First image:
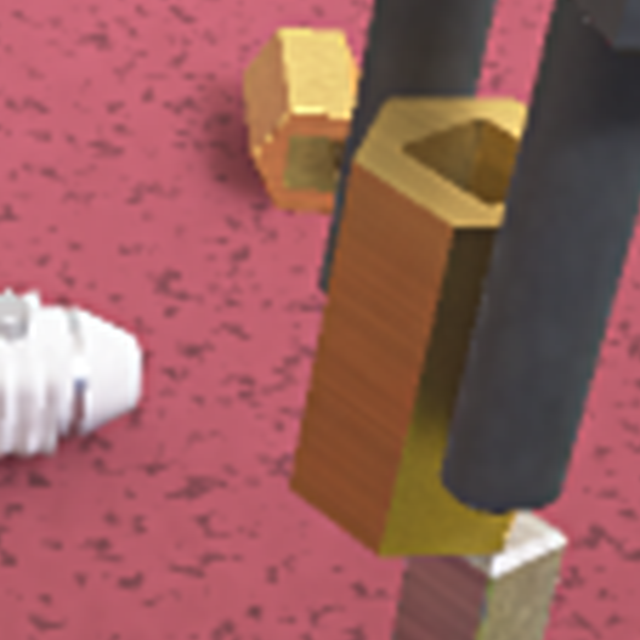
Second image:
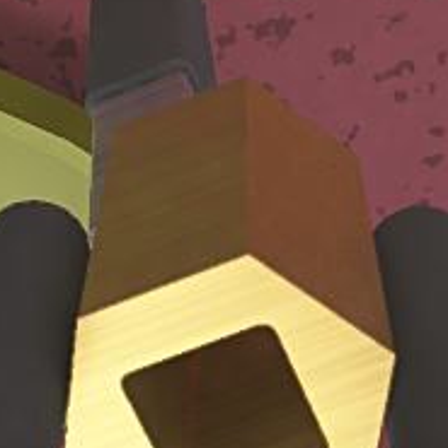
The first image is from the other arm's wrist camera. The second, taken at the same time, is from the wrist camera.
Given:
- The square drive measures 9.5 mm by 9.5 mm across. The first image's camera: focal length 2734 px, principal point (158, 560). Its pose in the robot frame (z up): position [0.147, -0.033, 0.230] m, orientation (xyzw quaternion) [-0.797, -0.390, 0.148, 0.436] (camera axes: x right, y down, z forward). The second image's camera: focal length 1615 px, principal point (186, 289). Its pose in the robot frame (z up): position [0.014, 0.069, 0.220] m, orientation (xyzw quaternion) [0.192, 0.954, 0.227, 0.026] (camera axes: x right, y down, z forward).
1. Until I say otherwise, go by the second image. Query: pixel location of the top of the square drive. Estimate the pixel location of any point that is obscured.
(164, 265)
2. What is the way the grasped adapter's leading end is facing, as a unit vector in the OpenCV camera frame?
[0.03, -0.44, 0.90]
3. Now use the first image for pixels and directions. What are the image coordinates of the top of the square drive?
(491, 521)
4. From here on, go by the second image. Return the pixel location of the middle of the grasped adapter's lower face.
(228, 204)
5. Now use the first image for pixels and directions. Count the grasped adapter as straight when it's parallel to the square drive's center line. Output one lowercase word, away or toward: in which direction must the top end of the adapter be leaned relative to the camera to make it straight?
away
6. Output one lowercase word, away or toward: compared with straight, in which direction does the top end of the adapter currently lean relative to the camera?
toward
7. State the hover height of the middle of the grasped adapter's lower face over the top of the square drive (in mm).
0.8 mm
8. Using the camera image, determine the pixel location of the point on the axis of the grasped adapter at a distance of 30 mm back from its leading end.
(481, 180)
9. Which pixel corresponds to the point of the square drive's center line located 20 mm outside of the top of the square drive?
(535, 314)
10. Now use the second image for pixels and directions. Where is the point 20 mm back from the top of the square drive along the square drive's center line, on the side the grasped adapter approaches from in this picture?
(172, 392)
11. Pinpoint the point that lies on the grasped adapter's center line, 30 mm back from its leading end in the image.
(225, 400)
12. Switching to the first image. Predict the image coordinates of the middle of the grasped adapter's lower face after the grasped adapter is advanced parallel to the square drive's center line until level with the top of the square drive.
(408, 495)
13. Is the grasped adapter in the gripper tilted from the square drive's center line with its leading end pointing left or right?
left
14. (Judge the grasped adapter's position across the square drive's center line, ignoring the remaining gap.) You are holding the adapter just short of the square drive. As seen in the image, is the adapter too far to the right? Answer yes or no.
No
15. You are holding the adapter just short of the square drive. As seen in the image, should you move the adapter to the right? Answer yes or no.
Yes
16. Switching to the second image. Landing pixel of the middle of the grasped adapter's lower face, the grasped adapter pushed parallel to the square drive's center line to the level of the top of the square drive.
(227, 200)
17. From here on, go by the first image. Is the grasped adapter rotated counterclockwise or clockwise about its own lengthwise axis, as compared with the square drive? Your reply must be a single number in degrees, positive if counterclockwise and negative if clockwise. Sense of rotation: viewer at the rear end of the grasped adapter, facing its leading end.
+1
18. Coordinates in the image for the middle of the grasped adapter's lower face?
(409, 488)
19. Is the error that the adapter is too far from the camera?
Yes
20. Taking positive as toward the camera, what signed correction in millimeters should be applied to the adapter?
+1.5 mm
